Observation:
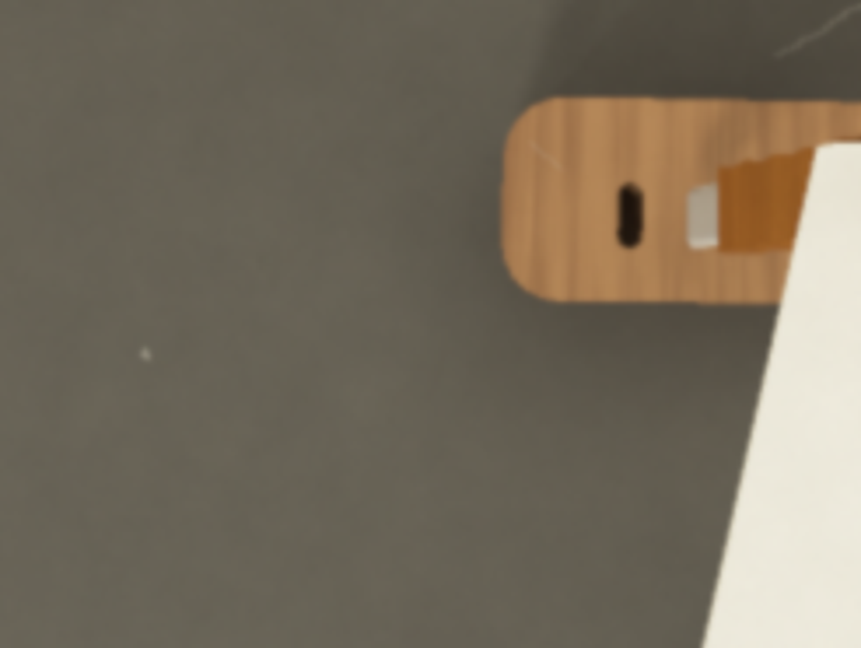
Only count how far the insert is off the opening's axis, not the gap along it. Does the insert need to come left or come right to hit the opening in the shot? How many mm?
Left, 7.2 mm

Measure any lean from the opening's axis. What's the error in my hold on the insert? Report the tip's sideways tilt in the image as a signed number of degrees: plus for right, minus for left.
-20°

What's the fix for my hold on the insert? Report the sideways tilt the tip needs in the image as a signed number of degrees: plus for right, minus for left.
20°

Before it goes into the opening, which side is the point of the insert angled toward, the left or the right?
It's angled toward the left.

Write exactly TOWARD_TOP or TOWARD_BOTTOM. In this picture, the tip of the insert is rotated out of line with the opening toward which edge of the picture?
TOWARD_BOTTOM
